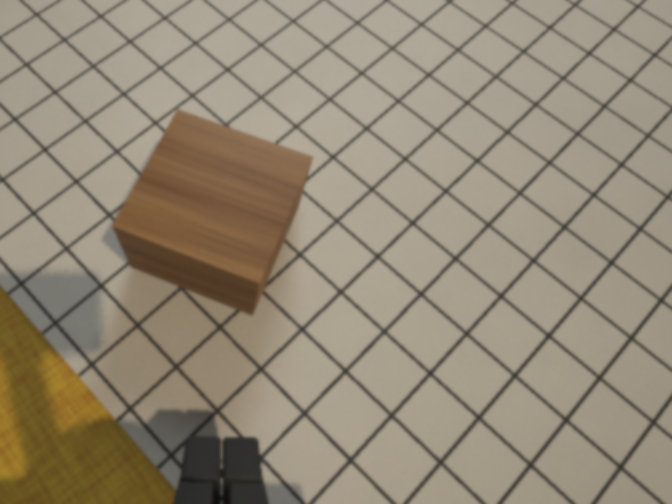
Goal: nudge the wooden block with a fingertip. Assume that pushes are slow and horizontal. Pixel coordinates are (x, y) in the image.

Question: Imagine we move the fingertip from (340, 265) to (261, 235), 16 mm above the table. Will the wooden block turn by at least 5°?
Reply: No
